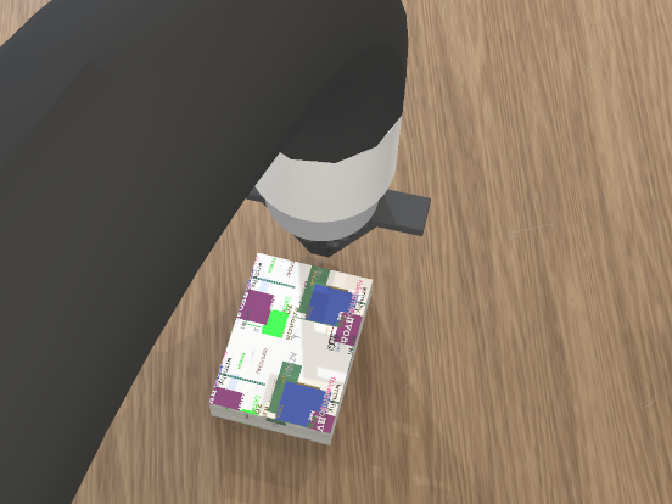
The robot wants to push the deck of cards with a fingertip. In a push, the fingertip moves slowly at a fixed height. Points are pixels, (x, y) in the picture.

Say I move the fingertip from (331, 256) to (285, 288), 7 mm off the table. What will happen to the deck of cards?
It slides, and turns counterclockwise by about 10° (seen from above).
